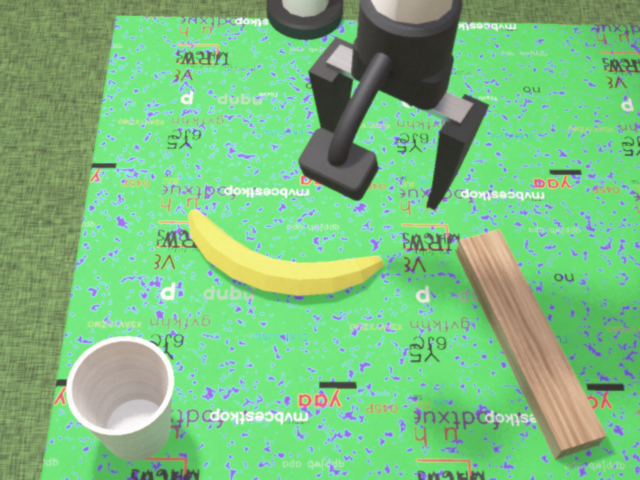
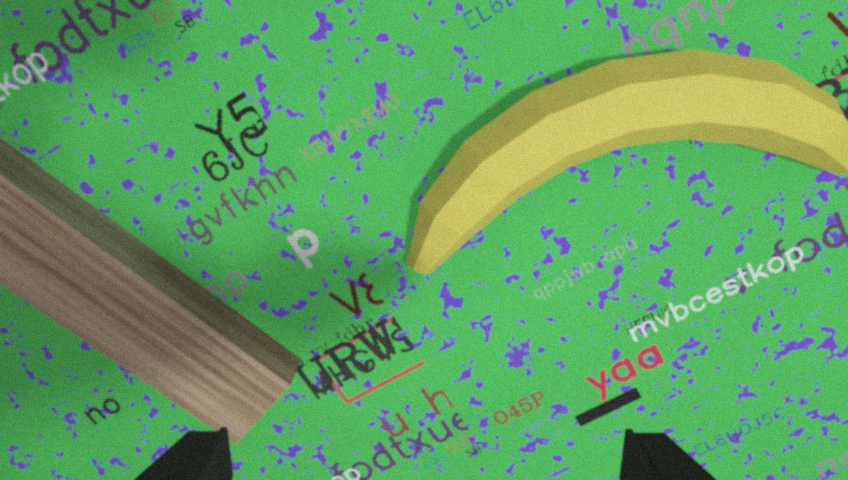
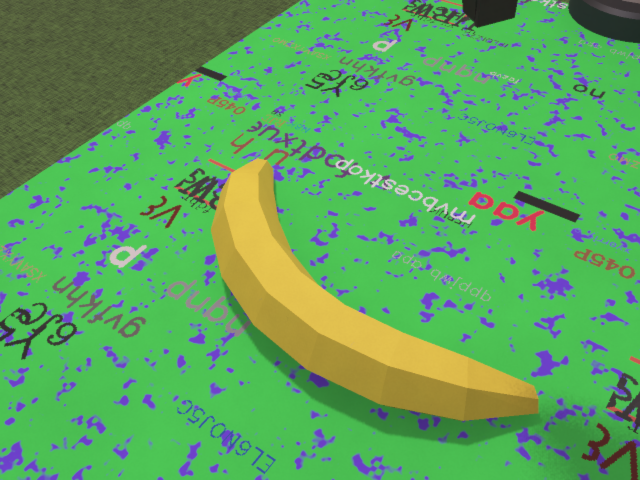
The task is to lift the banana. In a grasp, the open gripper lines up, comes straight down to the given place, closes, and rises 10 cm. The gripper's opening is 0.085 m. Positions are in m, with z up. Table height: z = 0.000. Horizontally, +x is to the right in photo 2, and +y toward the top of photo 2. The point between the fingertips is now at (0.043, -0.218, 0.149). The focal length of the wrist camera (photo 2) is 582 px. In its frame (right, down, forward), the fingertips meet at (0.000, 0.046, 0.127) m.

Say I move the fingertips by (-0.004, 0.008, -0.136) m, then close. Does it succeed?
No

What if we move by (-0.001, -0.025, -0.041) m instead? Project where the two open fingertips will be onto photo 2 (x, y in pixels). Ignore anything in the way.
(279, 432) and (564, 433)

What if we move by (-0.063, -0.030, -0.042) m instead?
(78, 443) and (358, 444)

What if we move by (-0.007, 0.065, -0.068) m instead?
(257, 115) and (546, 115)

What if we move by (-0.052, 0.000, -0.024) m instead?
(59, 390) and (390, 391)

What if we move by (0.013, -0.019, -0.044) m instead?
(327, 408) and (610, 409)
